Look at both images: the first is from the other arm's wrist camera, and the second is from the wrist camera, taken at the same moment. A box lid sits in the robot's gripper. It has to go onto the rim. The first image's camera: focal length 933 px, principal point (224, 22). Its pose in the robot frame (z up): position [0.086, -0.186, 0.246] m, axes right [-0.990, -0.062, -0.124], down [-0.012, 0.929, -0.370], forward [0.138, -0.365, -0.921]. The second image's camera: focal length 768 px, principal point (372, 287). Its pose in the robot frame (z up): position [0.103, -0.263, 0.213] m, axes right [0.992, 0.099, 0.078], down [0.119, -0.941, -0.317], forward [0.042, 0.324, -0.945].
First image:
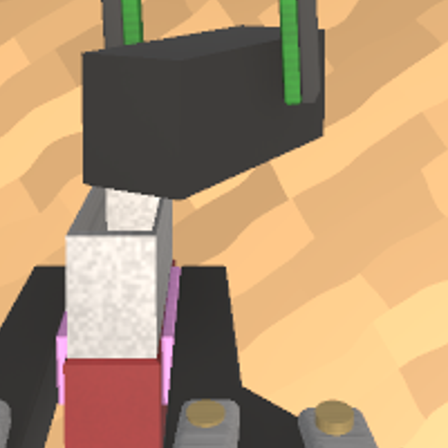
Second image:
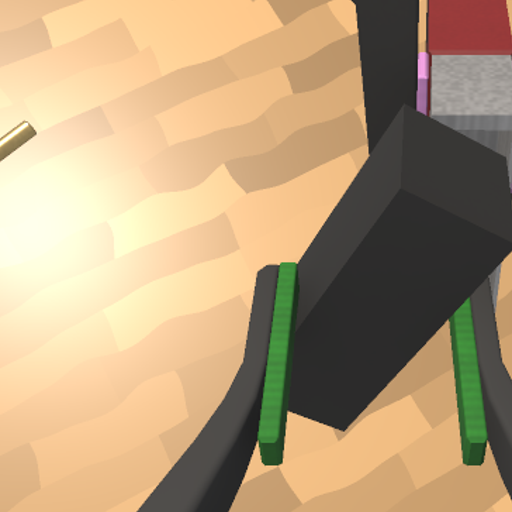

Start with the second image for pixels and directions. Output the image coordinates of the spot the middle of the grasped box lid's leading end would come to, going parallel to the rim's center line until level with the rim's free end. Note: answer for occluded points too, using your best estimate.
(376, 212)

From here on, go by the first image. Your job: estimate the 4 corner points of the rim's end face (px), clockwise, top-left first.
(103, 164), (172, 164), (155, 236), (65, 236)

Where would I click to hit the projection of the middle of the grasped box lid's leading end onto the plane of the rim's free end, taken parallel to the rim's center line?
(216, 200)

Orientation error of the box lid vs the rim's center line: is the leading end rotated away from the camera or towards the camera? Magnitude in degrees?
away, 0.3°

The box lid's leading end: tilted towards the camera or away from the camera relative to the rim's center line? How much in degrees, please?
away, 0.3°

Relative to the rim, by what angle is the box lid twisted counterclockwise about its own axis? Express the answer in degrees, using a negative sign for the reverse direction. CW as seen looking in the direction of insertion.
-30.4

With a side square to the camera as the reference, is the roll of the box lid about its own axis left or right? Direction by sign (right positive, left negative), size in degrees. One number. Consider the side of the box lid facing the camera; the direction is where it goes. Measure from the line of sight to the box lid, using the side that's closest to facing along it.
-30.9

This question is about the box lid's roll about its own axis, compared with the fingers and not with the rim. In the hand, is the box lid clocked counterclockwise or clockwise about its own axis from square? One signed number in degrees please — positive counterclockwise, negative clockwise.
-29.0

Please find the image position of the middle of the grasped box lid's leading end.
(216, 158)

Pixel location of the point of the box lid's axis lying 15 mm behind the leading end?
(216, 62)

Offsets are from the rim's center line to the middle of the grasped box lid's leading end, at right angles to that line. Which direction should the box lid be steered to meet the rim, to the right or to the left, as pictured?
It should be steered to the left.

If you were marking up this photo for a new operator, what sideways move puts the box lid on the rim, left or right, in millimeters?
Left, 14.0 mm

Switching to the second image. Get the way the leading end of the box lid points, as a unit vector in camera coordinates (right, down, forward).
[0.05, -0.69, 0.72]

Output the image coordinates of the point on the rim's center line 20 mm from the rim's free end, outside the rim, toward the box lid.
(471, 319)

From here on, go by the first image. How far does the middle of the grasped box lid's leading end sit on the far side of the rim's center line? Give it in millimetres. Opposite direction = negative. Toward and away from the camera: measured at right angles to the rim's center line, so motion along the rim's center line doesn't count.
-3.6

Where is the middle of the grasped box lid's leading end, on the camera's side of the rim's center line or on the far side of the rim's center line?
camera's side

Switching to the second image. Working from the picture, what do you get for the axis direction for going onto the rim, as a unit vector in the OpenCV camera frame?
[0.05, -0.70, 0.71]

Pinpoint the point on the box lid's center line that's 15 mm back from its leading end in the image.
(369, 311)

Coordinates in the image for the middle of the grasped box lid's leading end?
(374, 239)

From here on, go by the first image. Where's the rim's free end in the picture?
(126, 195)

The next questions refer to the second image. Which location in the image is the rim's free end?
(466, 227)

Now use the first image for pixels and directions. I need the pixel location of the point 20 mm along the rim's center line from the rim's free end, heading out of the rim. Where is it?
(125, 69)
